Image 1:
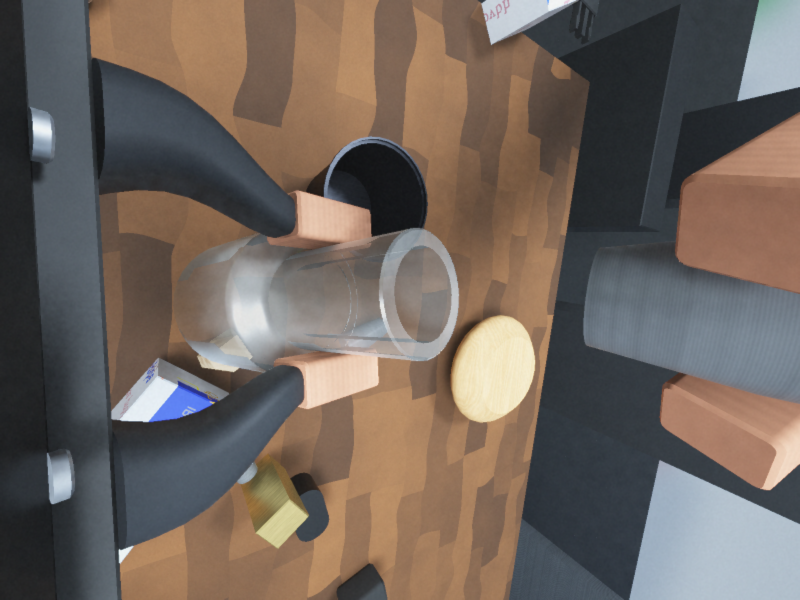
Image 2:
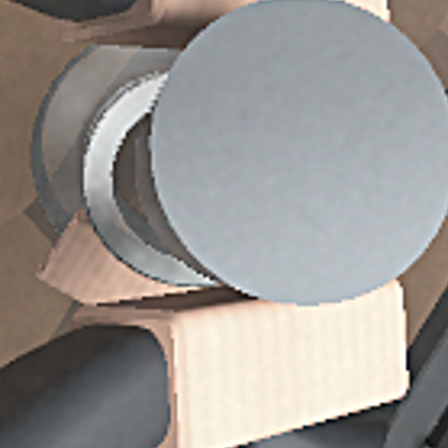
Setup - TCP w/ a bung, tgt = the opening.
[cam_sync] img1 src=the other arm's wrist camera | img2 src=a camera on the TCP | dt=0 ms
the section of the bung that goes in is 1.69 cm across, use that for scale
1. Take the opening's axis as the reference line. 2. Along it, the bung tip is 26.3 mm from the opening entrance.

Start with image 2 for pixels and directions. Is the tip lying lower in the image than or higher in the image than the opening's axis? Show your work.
Tip at (223, 181), opening at (197, 178)
Gap along the axis ≈ 26.3 mm
Pushed straight in, it lands at (197, 161)
Its miss has a component of 17.5 px toward the top of the picture
Scale that way ≈ 9.33 px/mm
Offset = 17.5 / 9.33 = 1.9 mm
Final answer: Higher
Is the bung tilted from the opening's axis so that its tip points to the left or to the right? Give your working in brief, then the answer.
Tip at (223, 181)
30 mm back along its center line: (305, 152)
If it were straight, that would be at (277, 224)
The difference has a component of 29.5 px to the right
At about 17.1 px/mm, that's 29.5 / 17.1 = 1.7 mm
Its rear end leans asin(1.7 / 30) = 3° that way, so its tip points to the left
Final answer: Left
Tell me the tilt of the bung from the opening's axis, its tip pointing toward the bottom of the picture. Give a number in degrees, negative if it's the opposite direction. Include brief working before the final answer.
Tip at (223, 181)
30 mm back along its center line: (305, 152)
If it were straight, that would be at (277, 224)
The difference has a component of 70.6 px toward the top of the picture
At about 17.02 px/mm, that's 70.6 / 17.02 = 4.1 mm
Its rear end leans asin(4.1 / 30) = 8° that way, so its tip points toward the bottom of the picture
Final answer: 8
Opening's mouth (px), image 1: (426, 294)
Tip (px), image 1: (594, 297)
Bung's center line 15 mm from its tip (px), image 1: (756, 312)
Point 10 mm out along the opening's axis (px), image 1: (477, 291)
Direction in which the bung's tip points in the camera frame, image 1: [-0.79, -0.12, 0.61]
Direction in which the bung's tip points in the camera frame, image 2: [-0.37, 0.04, 0.93]
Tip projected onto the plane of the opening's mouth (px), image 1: (429, 302)
